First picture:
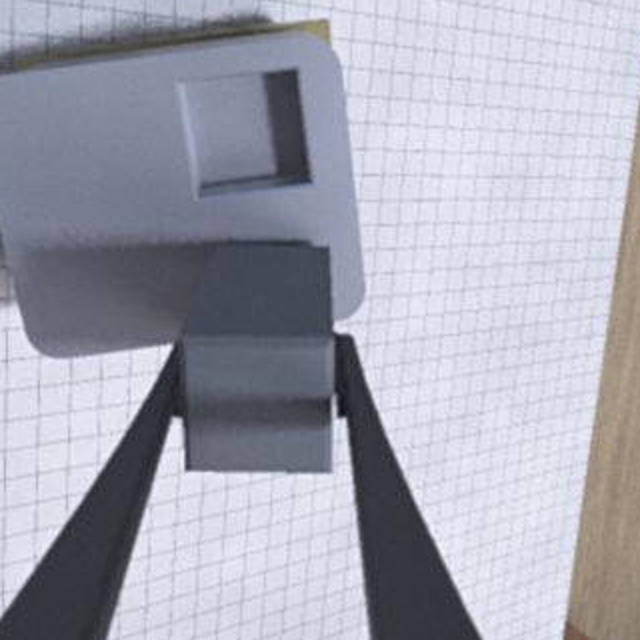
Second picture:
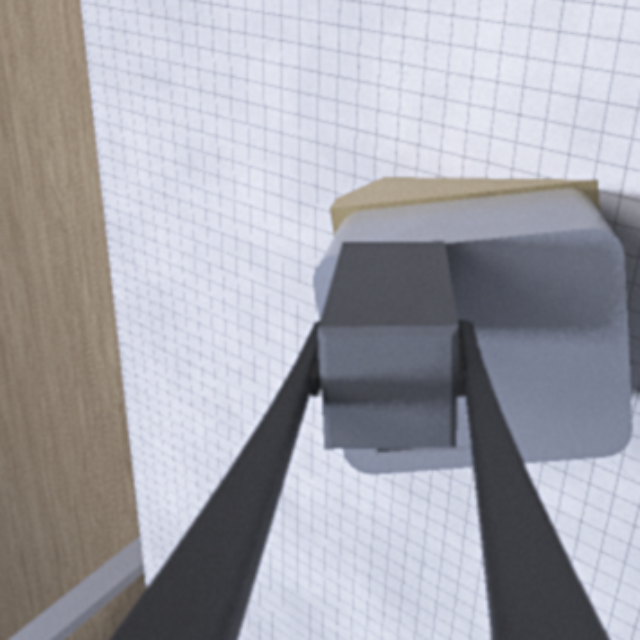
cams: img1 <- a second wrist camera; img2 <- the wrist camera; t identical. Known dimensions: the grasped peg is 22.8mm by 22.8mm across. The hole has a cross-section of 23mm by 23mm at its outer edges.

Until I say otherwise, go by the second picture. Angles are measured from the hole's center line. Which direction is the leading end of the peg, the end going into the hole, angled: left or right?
left
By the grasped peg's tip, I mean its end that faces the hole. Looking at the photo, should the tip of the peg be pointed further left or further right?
It should be pointed further right.
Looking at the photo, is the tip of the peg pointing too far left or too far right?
It's pointing too far left.
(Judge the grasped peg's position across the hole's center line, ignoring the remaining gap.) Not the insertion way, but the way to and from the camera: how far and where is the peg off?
31.9 mm too close to the camera
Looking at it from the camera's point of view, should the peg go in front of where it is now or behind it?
behind
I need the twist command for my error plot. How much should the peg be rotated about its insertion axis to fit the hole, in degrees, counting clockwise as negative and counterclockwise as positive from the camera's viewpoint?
7°
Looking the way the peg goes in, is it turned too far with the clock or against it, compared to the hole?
With it
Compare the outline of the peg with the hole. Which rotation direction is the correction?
Counterclockwise
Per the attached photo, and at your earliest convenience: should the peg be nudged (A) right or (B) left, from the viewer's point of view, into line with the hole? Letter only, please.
A
